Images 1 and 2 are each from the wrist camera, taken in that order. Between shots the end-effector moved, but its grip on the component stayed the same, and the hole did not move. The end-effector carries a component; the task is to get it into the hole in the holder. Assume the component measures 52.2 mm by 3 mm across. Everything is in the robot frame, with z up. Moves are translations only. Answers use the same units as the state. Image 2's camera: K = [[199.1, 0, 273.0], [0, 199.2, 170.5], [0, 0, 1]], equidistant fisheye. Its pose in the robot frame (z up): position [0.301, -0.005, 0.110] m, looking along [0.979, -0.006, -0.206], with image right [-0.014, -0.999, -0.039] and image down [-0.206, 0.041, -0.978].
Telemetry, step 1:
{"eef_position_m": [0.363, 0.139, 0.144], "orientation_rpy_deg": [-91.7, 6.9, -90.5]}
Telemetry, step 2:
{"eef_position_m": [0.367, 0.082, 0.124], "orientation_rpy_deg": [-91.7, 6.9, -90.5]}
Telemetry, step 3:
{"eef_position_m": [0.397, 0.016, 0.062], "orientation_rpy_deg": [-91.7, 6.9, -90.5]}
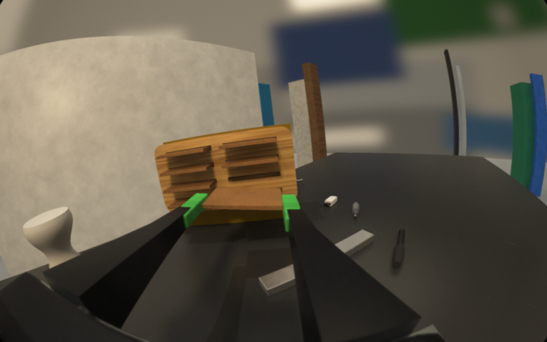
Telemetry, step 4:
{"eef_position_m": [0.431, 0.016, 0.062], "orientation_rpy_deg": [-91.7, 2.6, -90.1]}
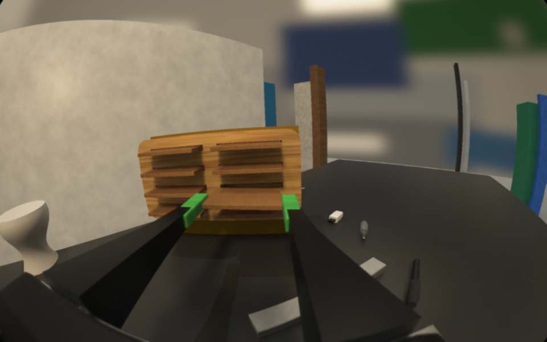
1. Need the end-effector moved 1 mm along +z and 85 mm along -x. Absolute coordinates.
[0.346, 0.016, 0.063]

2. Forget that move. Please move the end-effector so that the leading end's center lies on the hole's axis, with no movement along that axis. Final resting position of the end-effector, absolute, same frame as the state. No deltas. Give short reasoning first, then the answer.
Now at [0.431, 0.016, 0.062]
Move by [0.000, -0.002, 0.001]
x: 0.431 + 0.000 = 0.431
y: 0.016 - 0.002 = 0.014
z: 0.062 + 0.001 = 0.063
Answer: [0.431, 0.014, 0.063]
